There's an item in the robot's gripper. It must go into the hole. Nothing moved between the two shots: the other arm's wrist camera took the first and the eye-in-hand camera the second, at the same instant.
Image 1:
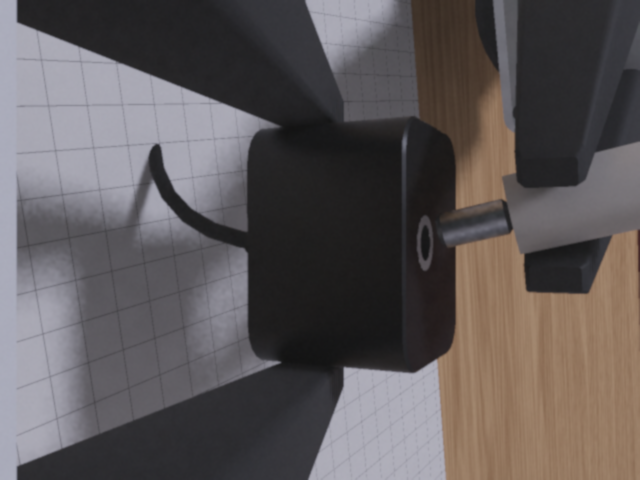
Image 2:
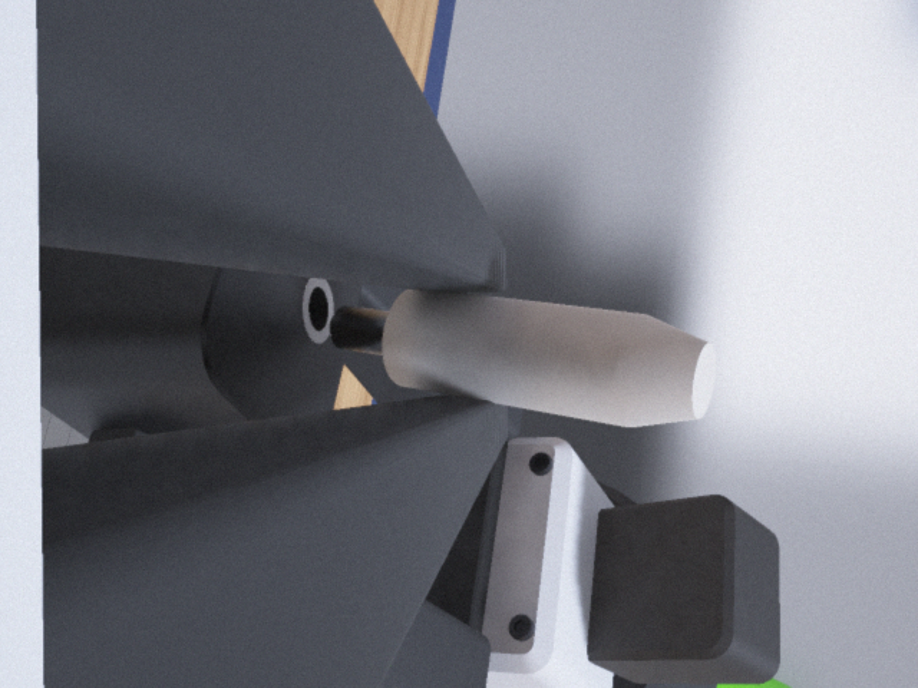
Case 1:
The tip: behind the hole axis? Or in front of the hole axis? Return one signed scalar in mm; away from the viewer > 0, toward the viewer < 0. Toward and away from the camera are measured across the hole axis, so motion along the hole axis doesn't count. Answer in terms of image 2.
0.3
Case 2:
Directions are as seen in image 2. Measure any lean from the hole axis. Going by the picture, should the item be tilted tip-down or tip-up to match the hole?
tip-down
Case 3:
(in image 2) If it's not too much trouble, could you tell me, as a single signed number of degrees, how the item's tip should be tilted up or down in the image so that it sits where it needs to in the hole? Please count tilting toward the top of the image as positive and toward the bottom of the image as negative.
-7.4°
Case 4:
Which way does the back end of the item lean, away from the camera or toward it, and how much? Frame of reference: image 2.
Toward the camera, 12.3 degrees.
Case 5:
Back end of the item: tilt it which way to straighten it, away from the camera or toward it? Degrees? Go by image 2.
Away from the camera, 12.3°
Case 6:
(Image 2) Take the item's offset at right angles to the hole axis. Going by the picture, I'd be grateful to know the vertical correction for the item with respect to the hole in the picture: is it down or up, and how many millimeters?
Up, 2.2 mm
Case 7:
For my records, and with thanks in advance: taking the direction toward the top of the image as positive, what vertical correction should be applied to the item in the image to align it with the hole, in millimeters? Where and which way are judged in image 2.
+2.2 mm
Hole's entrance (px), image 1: (425, 242)
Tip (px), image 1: (439, 231)
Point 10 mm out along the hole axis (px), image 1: (489, 243)
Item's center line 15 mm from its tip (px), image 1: (538, 208)
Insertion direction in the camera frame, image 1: [-0.90, 0.00, 0.43]
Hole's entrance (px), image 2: (318, 309)
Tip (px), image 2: (338, 326)
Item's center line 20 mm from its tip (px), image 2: (475, 346)
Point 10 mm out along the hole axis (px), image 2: (391, 307)
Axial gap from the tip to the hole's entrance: 2.6 mm
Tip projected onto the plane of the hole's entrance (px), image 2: (319, 326)
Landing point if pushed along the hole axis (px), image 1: (422, 231)
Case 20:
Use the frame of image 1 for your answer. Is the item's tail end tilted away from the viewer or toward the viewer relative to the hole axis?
Away
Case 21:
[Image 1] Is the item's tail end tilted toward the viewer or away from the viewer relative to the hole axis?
Away
